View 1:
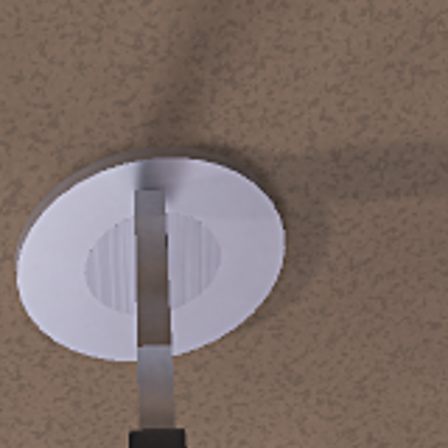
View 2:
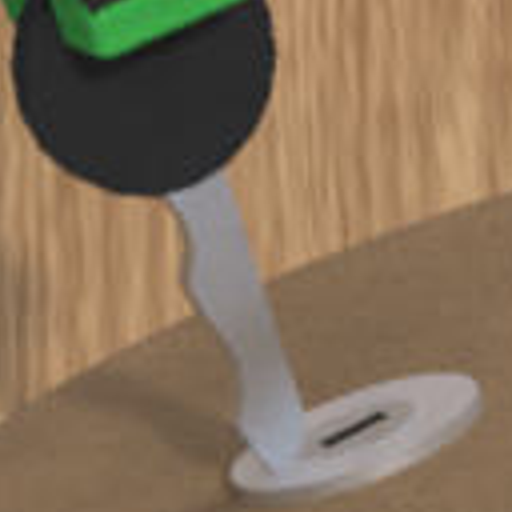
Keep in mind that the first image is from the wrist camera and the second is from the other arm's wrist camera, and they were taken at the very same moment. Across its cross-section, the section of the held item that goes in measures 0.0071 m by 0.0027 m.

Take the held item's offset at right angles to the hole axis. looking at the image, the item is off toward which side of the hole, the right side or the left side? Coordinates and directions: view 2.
the left side

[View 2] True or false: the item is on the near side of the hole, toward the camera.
True

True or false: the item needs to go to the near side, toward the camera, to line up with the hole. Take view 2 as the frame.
False

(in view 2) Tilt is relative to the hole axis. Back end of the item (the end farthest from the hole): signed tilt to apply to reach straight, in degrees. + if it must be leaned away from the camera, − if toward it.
8°

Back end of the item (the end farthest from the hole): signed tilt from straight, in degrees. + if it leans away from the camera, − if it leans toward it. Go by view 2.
-8°

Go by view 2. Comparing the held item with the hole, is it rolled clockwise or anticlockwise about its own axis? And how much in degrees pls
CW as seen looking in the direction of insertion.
0 degrees

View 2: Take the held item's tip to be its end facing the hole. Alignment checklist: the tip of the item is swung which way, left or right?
left
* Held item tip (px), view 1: [149, 199]
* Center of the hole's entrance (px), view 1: [152, 265]
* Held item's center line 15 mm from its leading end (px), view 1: [153, 317]
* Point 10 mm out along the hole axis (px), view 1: [171, 340]
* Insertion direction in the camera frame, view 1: [-0.16, -0.56, 0.81]
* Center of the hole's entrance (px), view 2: [353, 430]
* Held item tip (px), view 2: [279, 464]
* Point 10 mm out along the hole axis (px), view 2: [318, 338]
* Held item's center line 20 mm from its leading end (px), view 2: [219, 282]
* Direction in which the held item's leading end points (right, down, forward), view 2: [0.28, 0.88, 0.38]
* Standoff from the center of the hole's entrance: 0.4 mm
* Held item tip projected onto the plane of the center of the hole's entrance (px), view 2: [280, 467]
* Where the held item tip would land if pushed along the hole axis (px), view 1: [149, 196]

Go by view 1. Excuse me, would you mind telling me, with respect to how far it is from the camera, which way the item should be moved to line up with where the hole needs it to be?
Farther from the camera

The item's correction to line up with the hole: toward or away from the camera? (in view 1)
Away
